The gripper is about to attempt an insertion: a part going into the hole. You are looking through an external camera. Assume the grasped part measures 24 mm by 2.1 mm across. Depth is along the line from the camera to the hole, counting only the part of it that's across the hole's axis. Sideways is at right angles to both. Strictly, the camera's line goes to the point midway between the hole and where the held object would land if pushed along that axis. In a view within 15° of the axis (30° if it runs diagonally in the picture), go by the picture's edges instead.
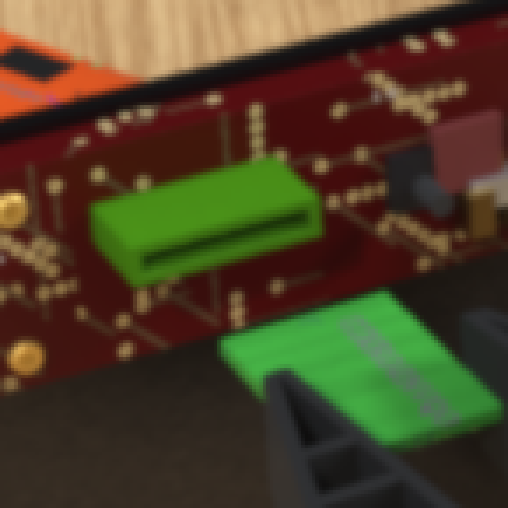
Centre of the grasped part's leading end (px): [303, 322]
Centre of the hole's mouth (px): [227, 242]
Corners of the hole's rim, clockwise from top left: [141, 257], [309, 210], [310, 228], [143, 275]
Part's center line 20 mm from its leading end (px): [373, 394]
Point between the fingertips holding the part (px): [377, 396]
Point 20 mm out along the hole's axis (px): [292, 309]
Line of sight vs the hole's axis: 37°
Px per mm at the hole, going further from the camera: 6.0
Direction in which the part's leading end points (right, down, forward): [-0.46, -0.48, 0.75]
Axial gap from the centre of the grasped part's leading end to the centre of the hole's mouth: 18 mm
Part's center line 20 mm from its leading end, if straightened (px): [373, 394]
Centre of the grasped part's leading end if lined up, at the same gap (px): [285, 302]
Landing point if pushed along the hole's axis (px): [244, 261]
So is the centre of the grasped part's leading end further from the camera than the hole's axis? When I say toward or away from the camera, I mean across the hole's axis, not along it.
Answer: Yes
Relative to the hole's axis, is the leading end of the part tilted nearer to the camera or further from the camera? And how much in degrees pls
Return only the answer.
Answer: 0°
